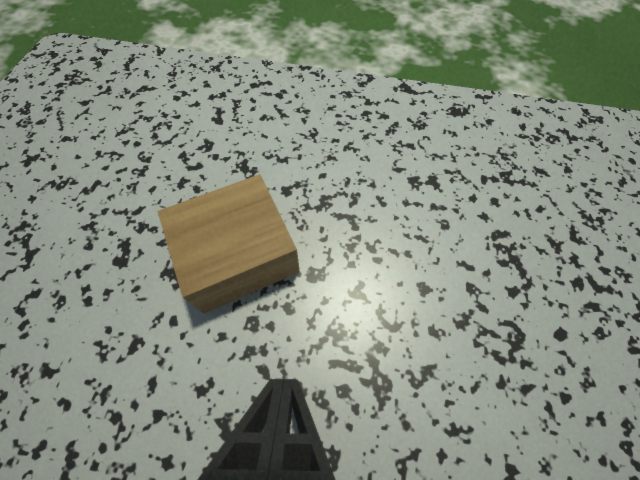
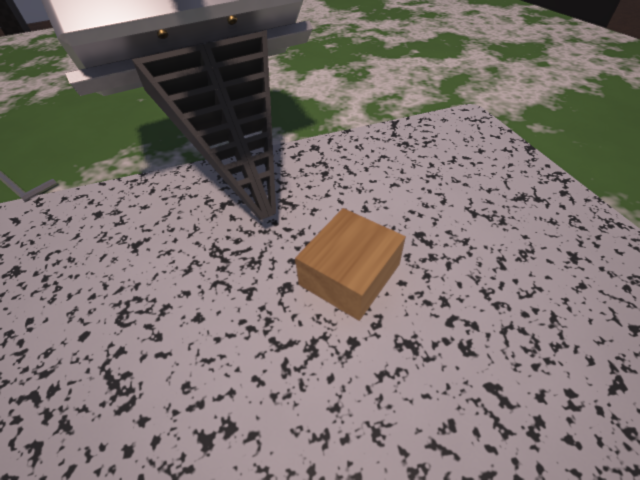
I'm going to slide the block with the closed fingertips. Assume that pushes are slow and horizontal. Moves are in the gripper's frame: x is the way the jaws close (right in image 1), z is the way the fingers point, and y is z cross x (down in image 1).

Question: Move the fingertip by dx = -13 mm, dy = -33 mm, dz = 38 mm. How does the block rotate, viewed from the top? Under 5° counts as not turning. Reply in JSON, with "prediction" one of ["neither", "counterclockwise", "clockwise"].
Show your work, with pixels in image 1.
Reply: The push goes from (284, 387) to (259, 243).
In image 1, it goes mostly up.
The center of mass is at (232, 243).
The push's line passes right of the center of mass.
Pushing up, right of the center of mass, turns it counterclockwise.
Answer: {"prediction": "counterclockwise"}
